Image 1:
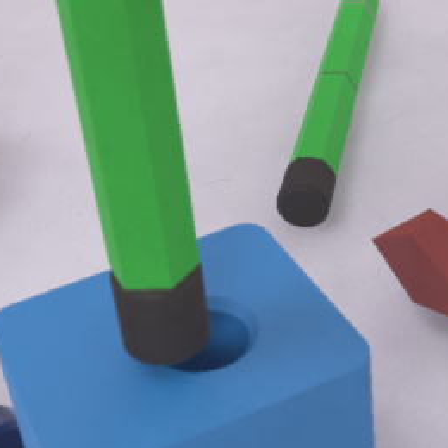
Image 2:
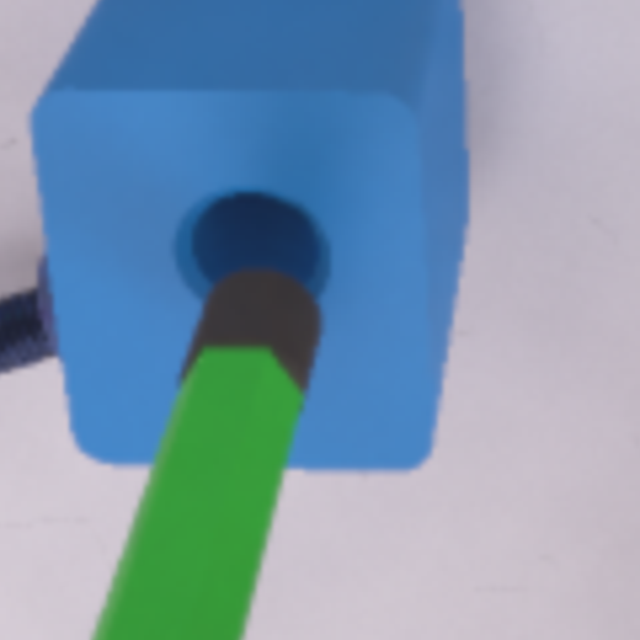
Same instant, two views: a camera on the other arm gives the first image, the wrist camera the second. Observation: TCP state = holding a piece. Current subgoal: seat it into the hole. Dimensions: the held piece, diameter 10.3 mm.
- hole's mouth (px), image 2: (252, 255)

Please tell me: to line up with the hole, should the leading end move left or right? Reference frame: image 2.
left

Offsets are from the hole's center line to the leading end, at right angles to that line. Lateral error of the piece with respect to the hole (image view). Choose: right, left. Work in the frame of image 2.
Right
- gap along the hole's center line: 2 mm

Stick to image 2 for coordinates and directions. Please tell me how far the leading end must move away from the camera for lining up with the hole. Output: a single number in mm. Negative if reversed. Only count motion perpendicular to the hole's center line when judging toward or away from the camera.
-4

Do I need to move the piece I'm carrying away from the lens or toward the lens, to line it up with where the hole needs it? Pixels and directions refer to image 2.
I need to move it toward the lens.
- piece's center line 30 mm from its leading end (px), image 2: (191, 557)
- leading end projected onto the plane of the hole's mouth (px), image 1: (169, 351)
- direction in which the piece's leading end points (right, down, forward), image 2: [0.07, -0.38, 0.92]
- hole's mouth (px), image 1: (202, 332)
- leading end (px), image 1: (167, 340)
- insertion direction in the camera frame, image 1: [0.11, 0.84, 0.54]
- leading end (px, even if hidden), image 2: (264, 313)

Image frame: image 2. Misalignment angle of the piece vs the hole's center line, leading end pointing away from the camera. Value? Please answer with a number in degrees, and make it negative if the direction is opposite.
0
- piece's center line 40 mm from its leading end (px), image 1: (113, 28)
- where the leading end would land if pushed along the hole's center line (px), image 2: (268, 302)
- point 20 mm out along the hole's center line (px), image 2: (203, 401)
